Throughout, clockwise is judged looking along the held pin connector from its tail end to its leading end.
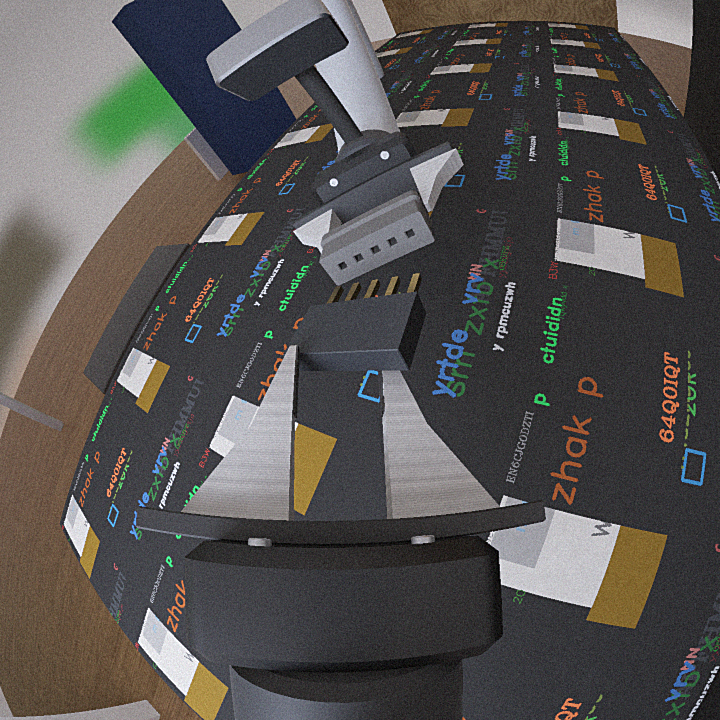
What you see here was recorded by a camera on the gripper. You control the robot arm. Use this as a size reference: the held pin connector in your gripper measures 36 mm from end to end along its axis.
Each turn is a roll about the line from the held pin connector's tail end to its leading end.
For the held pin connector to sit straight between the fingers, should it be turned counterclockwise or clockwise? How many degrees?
Clockwise, 30°
